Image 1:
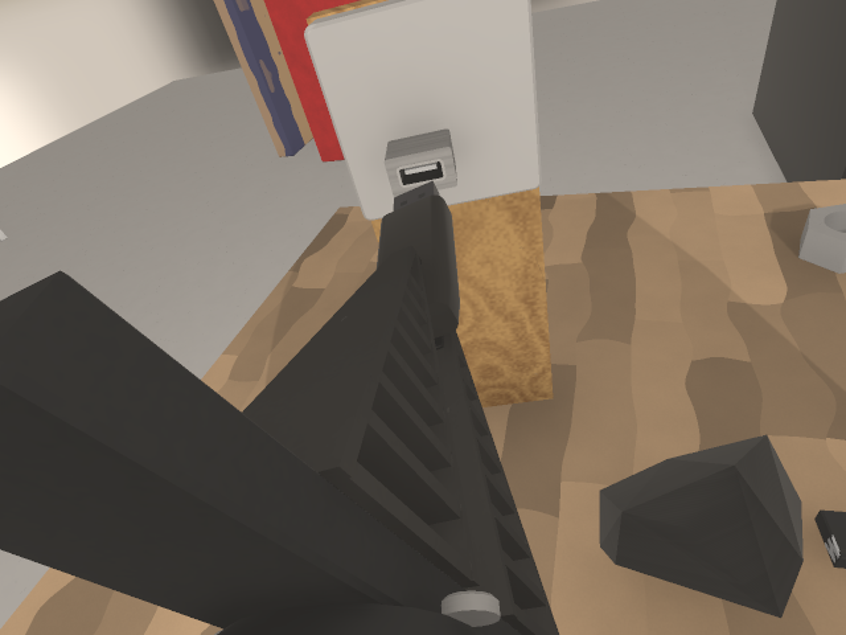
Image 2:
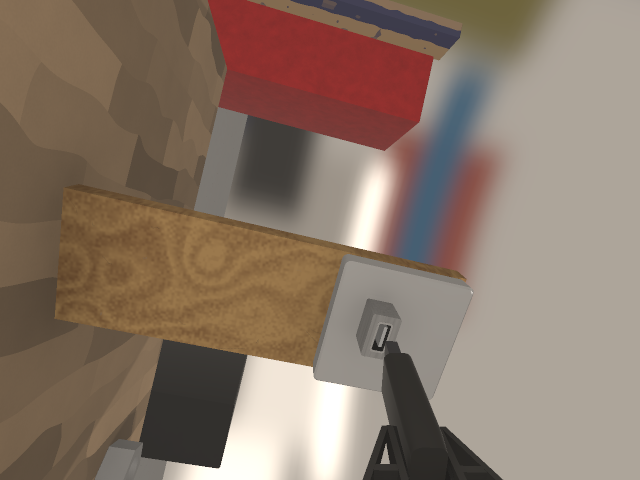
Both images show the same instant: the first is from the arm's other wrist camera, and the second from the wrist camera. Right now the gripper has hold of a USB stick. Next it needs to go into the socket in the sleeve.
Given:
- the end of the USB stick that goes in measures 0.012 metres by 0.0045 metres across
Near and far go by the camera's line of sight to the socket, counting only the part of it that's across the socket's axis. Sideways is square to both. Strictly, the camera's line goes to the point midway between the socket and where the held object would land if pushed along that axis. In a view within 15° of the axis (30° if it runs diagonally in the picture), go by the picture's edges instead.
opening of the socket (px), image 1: [421, 173]
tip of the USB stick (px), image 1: [416, 195]
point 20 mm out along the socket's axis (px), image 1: [420, 204]
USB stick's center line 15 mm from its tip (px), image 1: [416, 225]
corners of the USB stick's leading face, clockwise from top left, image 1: [393, 197], [432, 179], [439, 193], [401, 210]
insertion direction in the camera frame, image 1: [0.01, -0.65, 0.76]
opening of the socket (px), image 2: [381, 337]
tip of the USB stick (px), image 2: [390, 354]
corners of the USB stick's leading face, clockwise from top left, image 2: [385, 340], [397, 340], [394, 368], [383, 368]
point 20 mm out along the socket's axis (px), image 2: [392, 366]
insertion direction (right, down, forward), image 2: [-0.05, -0.27, 0.96]
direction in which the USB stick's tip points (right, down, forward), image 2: [0.01, -0.26, 0.96]
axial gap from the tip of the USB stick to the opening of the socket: 14.1 mm
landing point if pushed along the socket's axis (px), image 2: [382, 335]
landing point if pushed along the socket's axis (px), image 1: [417, 174]

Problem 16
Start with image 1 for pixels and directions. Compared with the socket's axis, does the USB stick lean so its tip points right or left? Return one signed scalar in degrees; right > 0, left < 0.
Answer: -1

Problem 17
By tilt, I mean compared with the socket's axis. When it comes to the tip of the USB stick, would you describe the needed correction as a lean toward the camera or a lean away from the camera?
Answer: Away

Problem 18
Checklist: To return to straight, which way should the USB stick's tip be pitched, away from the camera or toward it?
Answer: The tip should be pitched 3° away from the camera.

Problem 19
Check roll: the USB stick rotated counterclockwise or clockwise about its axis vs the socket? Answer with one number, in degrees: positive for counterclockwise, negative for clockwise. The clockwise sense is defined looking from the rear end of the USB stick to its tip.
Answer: 13

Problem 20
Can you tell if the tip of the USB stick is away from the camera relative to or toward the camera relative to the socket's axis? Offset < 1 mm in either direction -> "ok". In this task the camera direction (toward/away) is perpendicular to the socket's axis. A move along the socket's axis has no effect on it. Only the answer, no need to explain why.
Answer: ok

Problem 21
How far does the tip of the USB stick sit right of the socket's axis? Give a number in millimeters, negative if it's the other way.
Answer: -1.1

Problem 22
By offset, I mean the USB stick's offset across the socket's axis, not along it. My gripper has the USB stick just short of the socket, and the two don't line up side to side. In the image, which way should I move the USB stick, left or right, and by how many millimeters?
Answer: Right, 1.1 mm

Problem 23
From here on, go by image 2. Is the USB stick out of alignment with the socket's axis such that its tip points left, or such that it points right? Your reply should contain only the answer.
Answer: right

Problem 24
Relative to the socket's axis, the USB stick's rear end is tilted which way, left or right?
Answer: left
